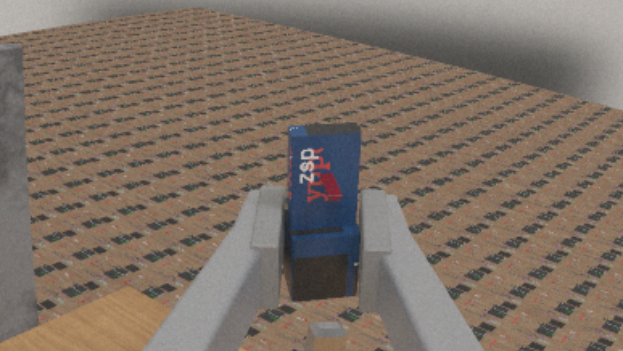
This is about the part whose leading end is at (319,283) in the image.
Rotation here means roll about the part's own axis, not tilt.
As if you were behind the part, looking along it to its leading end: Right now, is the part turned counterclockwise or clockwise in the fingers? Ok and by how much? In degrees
counterclockwise, 13 degrees
